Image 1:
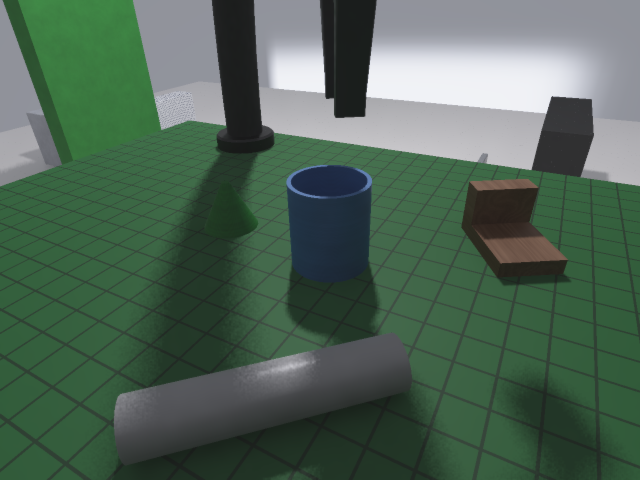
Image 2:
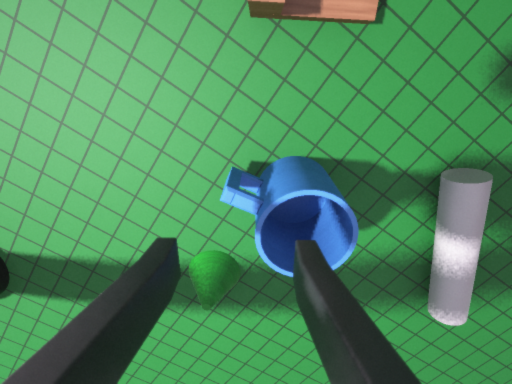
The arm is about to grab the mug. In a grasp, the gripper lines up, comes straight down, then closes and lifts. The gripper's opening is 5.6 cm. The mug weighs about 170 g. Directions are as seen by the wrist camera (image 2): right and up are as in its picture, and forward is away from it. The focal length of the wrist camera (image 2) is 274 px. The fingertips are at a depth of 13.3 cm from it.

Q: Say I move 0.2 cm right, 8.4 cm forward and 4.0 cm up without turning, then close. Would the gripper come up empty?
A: Yes

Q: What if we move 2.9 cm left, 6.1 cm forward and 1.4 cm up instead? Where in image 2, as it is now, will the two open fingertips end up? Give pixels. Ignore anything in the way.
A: (162, 217) and (241, 218)

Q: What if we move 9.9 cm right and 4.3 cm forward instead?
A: (351, 241) and (438, 243)

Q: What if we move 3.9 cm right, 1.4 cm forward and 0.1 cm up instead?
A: (257, 250) and (362, 251)

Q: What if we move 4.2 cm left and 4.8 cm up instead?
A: (91, 159) and (206, 161)

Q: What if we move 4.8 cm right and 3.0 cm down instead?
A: (277, 320) and (392, 322)

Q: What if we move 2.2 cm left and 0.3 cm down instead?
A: (134, 264) and (249, 266)

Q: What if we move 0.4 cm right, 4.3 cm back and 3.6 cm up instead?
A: (153, 178) and (323, 181)
